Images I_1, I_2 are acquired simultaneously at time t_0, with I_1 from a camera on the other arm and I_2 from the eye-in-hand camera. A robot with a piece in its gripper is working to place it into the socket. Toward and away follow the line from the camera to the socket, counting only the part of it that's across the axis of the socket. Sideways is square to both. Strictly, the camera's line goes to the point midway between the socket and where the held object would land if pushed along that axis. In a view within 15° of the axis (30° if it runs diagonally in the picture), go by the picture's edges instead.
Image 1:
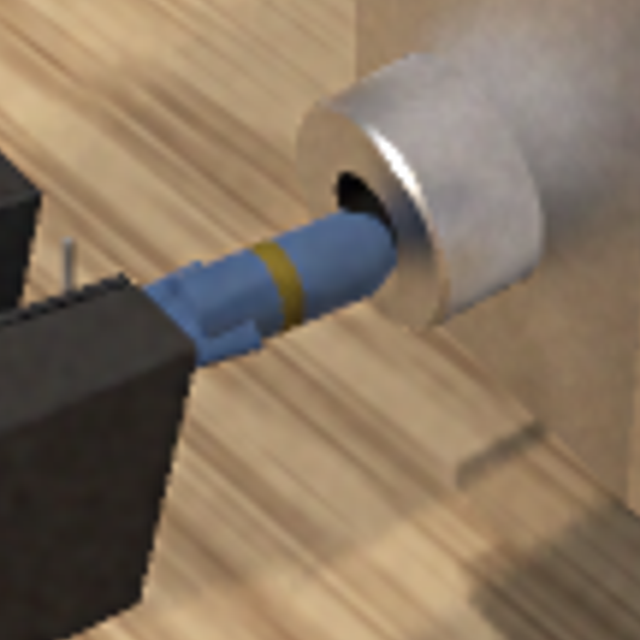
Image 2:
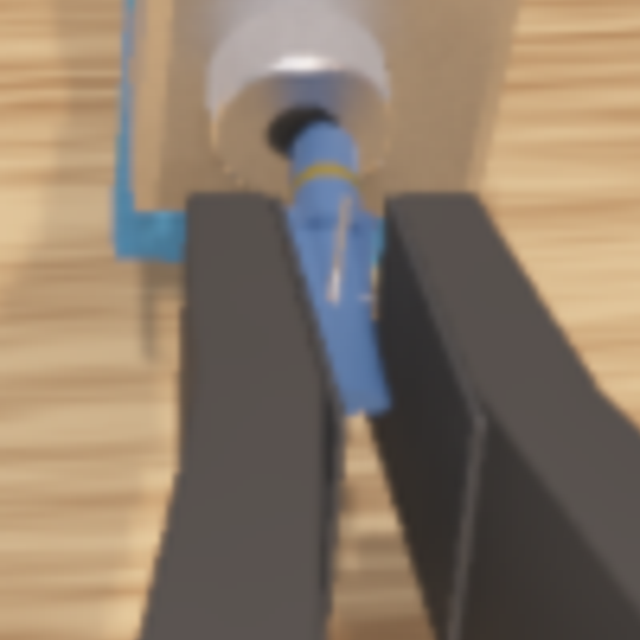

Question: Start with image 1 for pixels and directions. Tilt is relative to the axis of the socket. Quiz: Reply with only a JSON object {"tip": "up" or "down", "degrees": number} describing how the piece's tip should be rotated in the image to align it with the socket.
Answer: {"tip": "up", "degrees": 6}
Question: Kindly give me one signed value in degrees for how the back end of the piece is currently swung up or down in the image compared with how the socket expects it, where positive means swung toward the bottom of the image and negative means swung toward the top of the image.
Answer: -6°
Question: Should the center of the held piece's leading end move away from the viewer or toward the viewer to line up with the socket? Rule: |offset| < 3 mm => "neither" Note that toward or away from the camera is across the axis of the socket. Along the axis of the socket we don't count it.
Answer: neither
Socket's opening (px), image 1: (366, 218)
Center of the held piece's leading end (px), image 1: (380, 243)
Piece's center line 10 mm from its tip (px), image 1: (238, 300)
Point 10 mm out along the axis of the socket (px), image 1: (231, 290)
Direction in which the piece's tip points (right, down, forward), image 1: [0.87, -0.28, 0.40]
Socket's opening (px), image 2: (302, 133)
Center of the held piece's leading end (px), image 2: (324, 140)
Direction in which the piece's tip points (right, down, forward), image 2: [0.12, -0.60, 0.79]
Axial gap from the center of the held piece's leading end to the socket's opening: 0.3 mm
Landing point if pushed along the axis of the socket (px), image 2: (324, 137)
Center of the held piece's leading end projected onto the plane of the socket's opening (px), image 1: (384, 241)
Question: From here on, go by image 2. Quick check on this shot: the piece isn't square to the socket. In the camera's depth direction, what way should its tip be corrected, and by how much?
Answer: Toward the camera, 5°
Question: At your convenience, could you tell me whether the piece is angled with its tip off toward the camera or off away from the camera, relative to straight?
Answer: Away
